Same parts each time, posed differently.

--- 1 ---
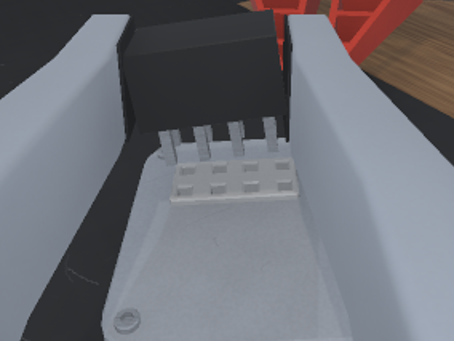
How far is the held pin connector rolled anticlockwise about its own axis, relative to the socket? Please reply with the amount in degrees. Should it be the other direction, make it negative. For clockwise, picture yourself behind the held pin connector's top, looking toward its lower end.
0
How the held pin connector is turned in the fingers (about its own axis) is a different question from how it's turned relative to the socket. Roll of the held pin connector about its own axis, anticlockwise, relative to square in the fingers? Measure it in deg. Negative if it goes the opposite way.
0

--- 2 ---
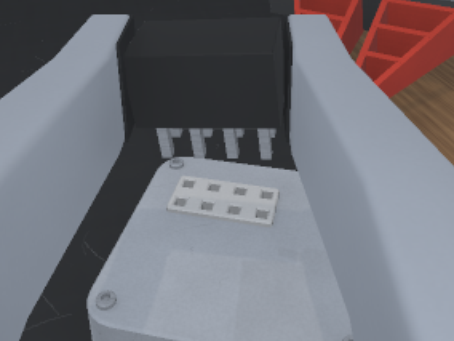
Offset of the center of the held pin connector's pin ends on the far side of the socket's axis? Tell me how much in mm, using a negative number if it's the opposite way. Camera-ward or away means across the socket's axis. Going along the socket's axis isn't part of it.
-15.4
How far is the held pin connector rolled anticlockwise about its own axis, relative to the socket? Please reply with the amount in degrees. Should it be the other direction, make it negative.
3
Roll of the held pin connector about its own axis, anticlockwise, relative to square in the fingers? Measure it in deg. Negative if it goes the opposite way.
-8

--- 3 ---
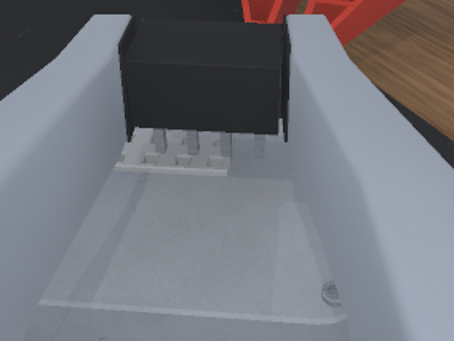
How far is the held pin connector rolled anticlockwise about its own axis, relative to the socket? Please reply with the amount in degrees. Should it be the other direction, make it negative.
-1
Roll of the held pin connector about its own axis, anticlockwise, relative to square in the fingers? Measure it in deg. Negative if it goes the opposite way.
-5

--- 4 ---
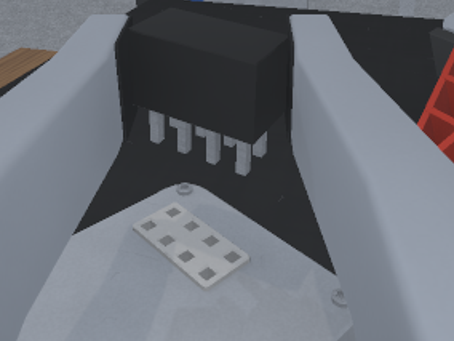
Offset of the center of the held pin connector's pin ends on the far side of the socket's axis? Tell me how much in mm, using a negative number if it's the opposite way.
0.1
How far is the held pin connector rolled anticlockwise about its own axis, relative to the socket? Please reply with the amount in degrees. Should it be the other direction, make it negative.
18
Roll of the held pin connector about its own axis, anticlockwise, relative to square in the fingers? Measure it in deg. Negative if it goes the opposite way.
-28

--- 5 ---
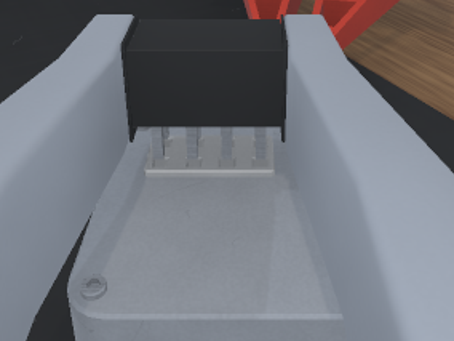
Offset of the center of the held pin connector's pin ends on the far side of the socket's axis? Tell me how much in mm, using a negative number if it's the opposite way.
0.0
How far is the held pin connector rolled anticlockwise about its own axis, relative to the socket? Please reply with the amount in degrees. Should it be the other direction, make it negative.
0
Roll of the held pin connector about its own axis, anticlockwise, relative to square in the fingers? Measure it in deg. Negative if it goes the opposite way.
0

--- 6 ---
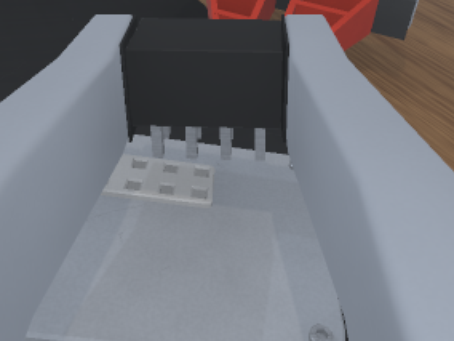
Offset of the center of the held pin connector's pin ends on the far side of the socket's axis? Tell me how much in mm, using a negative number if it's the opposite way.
-0.4
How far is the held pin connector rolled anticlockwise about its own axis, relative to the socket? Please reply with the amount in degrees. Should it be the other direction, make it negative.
-2
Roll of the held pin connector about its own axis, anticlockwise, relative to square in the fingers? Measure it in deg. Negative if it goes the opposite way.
-2

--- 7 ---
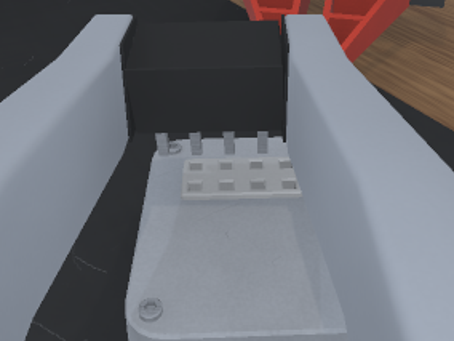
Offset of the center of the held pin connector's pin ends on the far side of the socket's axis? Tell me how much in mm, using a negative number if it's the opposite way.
-0.5
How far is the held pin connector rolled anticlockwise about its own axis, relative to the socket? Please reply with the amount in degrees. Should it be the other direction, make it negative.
-2
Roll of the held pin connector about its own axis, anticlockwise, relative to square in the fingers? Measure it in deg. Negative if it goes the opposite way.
0

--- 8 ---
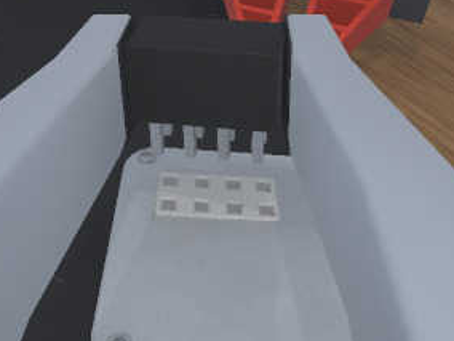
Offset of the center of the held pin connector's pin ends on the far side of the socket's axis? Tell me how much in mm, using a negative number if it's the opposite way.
2.1
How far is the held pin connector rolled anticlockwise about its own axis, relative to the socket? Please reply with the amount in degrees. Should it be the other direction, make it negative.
-12
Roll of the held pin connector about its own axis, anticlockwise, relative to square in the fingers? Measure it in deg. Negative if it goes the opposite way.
-8
